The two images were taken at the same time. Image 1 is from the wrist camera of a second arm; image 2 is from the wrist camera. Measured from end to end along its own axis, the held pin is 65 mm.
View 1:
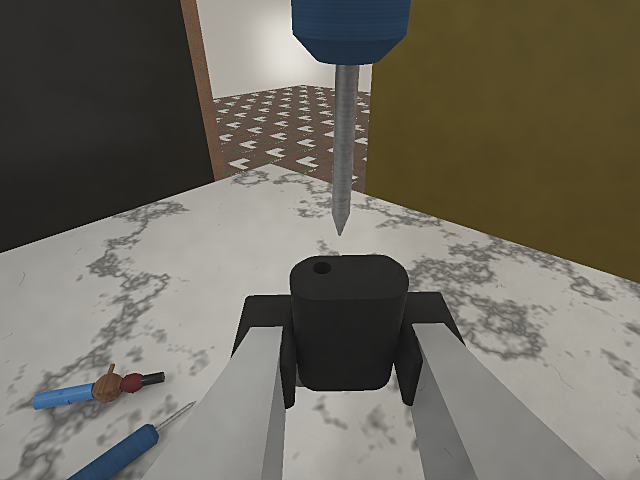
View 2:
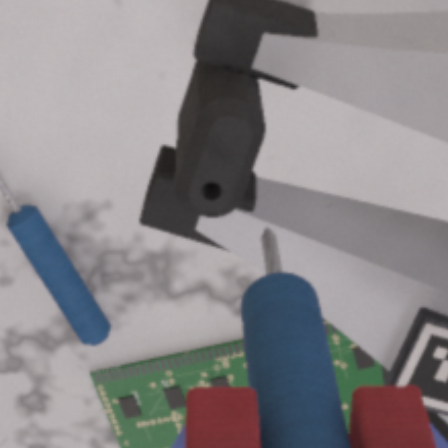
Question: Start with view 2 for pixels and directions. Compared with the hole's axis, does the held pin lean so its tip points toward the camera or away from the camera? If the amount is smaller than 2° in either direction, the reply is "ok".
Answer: ok
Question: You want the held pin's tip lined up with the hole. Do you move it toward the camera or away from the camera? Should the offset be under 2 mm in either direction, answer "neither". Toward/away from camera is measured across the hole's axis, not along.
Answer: neither
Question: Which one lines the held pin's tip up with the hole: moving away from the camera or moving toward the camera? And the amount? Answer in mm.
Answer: 0.7 mm toward
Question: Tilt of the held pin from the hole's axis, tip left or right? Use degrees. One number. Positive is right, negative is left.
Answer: -1
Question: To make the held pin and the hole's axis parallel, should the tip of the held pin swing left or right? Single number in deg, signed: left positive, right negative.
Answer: -1
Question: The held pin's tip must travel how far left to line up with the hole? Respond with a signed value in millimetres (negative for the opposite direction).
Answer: 7.6
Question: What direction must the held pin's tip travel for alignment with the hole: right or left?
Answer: Left
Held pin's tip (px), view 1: [339, 235]
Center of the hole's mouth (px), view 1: [322, 267]
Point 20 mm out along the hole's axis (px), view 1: [320, 151]
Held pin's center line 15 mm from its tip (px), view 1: [345, 113]
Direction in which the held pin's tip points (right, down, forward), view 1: [0.00, 0.79, 0.62]
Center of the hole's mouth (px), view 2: [211, 191]
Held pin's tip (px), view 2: [266, 227]
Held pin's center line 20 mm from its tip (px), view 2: [278, 298]
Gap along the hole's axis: 11.8 mm
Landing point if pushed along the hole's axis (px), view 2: [262, 191]
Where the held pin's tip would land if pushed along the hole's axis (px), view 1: [337, 300]
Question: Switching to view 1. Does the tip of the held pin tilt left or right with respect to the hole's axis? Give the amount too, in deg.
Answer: 1° left
